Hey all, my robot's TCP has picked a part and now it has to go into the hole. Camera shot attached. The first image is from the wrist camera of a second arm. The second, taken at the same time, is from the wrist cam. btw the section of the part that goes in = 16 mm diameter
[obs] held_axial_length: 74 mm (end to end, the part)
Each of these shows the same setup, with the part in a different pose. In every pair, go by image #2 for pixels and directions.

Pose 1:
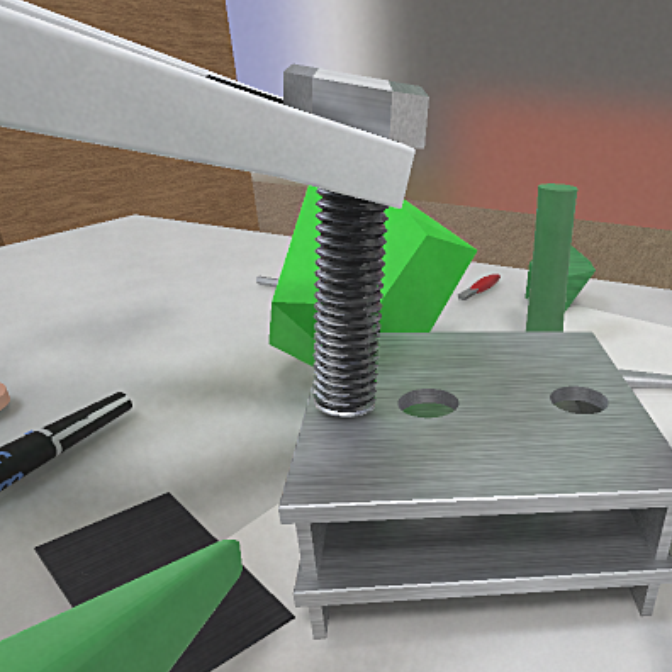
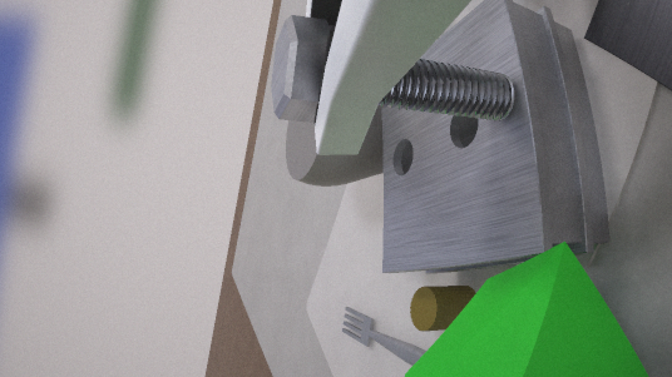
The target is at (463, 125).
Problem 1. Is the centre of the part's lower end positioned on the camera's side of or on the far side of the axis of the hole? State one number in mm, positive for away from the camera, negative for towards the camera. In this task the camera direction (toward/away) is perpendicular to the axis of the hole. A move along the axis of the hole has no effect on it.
-18

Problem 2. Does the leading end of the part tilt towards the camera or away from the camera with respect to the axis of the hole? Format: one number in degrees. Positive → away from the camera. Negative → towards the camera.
-5
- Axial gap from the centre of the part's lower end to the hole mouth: 1 mm

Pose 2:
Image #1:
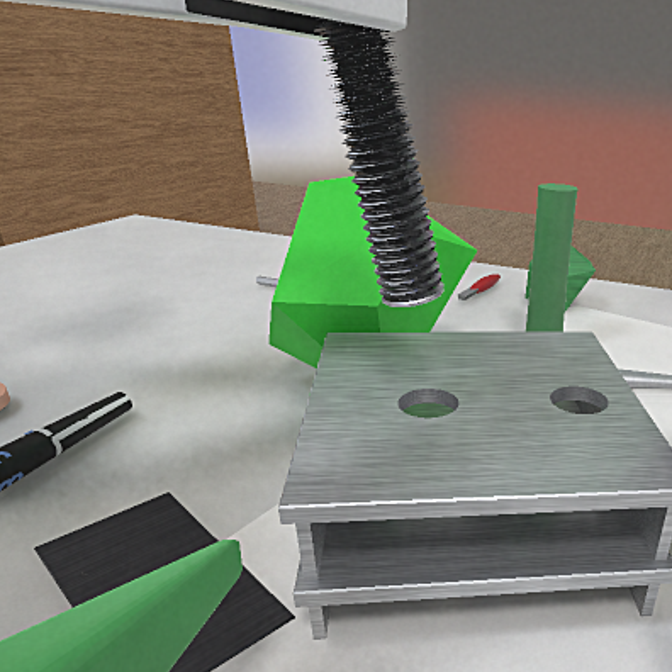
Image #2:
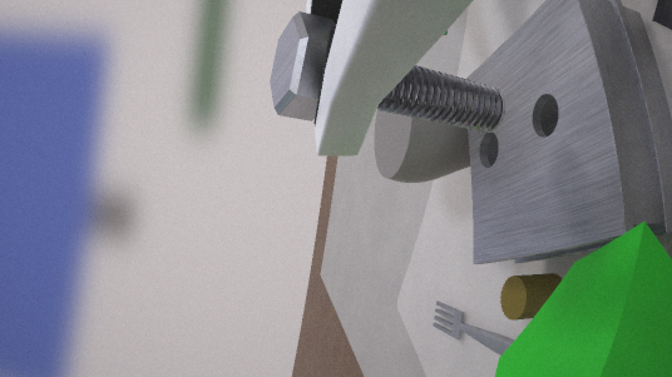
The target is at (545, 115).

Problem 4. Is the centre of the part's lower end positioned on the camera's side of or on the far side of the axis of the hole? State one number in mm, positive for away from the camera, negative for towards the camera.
-4

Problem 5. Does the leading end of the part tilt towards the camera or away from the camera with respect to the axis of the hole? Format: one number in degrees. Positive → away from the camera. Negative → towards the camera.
+10
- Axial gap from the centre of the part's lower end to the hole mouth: 28 mm

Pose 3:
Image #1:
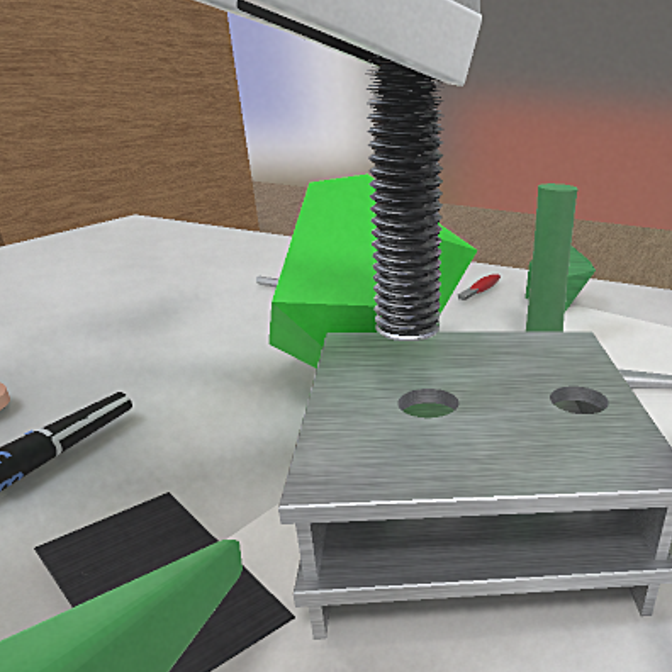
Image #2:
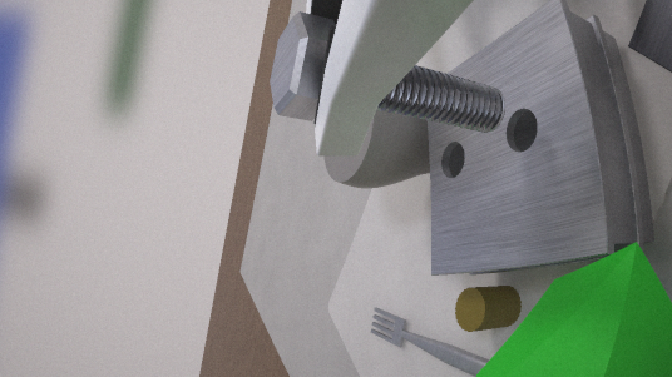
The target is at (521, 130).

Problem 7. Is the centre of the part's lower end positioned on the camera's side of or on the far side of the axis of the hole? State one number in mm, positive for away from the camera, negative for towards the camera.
-3

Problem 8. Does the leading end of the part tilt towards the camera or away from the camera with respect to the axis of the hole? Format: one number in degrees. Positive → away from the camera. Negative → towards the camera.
-1
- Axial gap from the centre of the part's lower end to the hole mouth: 22 mm

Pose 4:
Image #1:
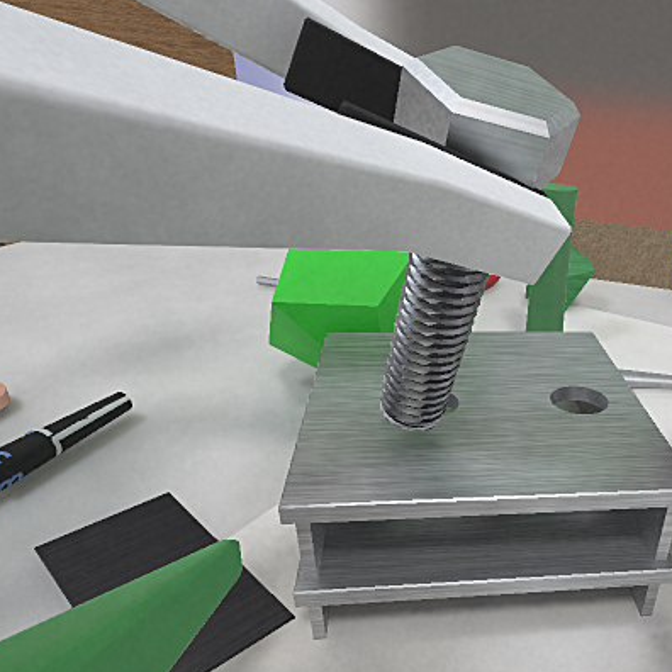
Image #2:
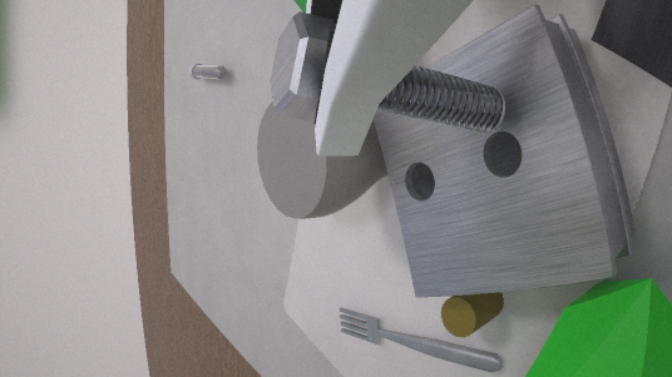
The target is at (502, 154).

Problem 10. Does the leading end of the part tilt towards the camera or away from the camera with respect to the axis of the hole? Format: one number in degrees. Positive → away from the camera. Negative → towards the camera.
-15
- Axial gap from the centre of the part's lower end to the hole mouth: 7 mm

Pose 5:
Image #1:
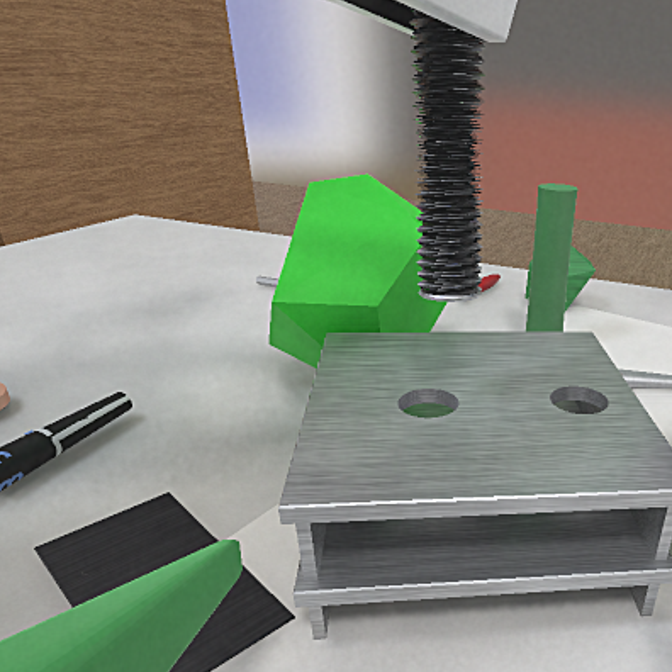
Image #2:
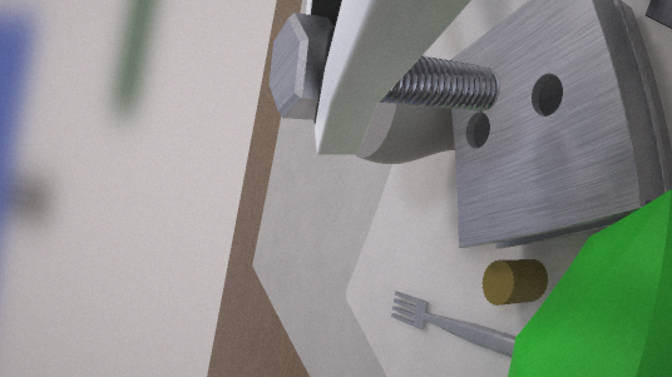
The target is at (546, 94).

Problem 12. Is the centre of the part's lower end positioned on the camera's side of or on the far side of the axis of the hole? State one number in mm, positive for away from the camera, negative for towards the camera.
+4

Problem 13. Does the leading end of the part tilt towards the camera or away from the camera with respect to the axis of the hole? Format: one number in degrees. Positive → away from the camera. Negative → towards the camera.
+4
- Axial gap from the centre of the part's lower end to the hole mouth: 29 mm
